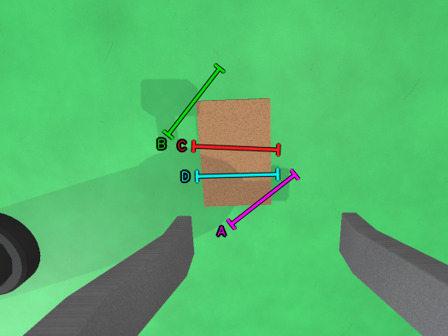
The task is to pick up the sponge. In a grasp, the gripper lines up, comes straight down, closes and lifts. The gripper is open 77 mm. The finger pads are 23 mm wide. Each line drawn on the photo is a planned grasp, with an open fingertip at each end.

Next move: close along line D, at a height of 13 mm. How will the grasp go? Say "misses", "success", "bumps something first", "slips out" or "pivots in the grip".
success
